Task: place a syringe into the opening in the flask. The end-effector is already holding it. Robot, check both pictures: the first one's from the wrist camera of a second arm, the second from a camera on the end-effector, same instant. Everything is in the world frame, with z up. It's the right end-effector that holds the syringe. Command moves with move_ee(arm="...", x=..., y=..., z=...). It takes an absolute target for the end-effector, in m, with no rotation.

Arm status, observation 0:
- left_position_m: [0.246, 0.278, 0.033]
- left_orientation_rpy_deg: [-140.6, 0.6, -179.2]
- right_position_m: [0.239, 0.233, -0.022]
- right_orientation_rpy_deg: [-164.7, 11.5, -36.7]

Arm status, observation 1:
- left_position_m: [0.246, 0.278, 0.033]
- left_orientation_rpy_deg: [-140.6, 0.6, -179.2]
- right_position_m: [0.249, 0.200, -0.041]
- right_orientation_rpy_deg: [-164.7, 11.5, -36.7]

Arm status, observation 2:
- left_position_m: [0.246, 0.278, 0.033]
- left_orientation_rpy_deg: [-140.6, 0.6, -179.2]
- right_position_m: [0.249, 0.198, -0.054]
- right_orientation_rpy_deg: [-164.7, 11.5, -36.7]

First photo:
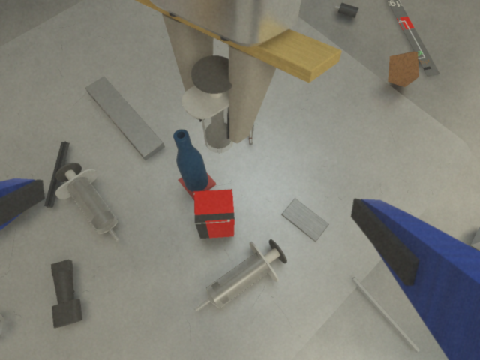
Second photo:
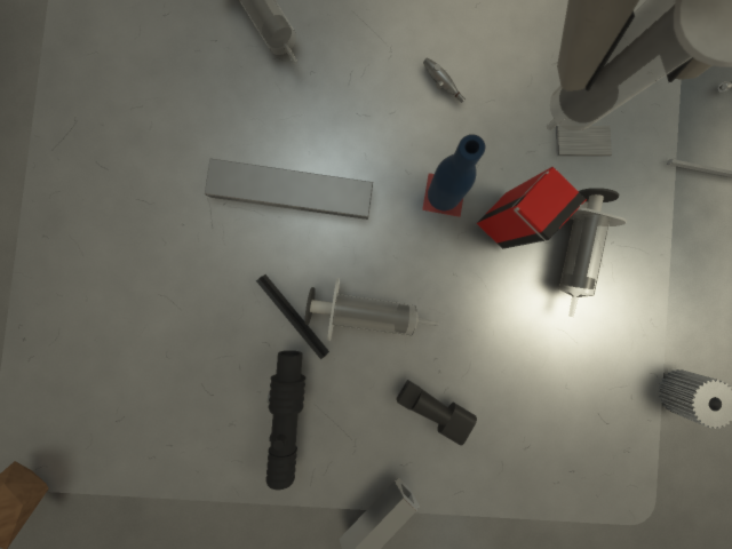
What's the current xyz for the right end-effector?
[0.249, 0.198, -0.054]
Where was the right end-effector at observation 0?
[0.239, 0.233, -0.022]
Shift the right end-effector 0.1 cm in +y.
move_ee(arm="right", x=0.249, y=0.199, z=-0.054)
